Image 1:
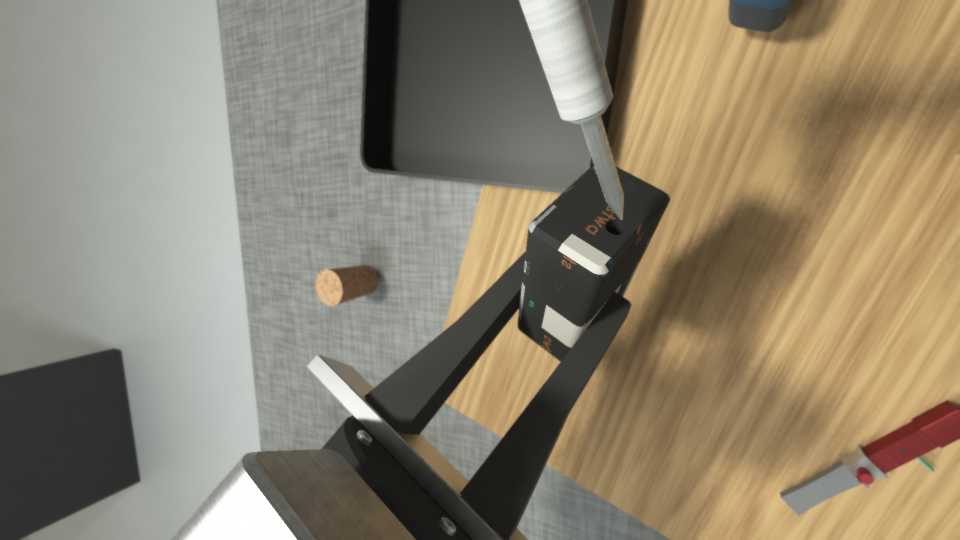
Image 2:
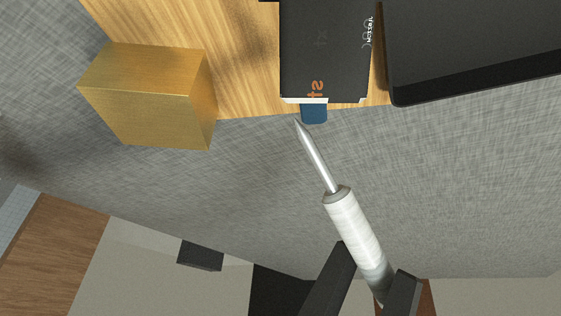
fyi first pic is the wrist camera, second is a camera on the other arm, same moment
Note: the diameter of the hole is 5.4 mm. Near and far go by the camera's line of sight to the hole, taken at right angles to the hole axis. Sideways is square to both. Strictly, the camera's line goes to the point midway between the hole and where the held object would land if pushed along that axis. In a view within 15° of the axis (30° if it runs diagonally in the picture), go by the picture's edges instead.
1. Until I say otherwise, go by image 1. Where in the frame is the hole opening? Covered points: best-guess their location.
(615, 227)

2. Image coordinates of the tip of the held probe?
(621, 219)

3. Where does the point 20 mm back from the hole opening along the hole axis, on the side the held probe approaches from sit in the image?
(635, 171)

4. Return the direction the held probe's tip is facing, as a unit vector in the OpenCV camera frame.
[0.42, 0.71, 0.57]

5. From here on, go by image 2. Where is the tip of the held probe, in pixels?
(294, 118)

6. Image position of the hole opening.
(298, 99)

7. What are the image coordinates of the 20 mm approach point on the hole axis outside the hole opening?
(297, 155)

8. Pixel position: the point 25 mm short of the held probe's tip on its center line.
(327, 179)

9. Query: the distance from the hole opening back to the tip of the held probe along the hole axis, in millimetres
6.1

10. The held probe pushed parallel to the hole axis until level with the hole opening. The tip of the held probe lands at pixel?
(294, 99)

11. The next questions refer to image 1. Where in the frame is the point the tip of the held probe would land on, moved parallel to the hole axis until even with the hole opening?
(615, 234)

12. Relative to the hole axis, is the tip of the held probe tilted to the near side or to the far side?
Near side

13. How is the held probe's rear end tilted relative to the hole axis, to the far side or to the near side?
Far side

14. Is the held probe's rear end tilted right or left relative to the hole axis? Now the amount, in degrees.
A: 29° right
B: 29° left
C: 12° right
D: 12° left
B

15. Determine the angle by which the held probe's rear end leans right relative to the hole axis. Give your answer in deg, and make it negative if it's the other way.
-29

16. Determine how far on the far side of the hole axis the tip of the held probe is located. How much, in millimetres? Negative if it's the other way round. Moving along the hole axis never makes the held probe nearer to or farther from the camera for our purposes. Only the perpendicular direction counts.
-2.5

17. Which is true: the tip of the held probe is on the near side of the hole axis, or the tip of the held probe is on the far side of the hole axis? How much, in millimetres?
2.5 mm to the near side
